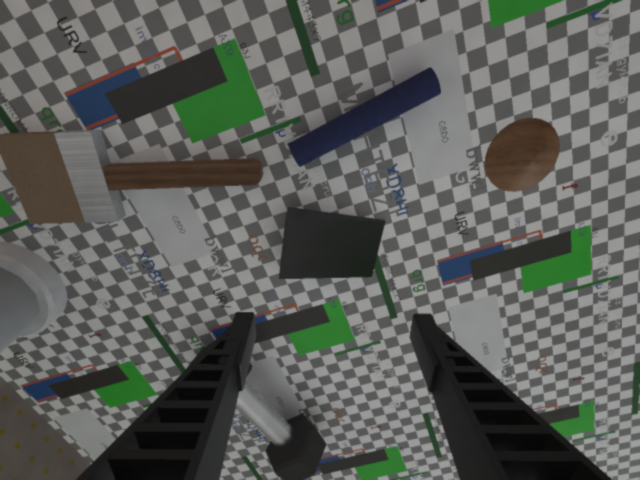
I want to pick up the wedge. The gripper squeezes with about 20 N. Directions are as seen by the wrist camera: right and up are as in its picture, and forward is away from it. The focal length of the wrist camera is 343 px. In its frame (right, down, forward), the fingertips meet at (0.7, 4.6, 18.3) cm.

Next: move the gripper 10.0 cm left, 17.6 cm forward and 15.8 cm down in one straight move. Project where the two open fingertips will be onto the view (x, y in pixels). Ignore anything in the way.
(191, 434) and (270, 434)

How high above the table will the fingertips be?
2.7 cm

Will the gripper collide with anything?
Yes.
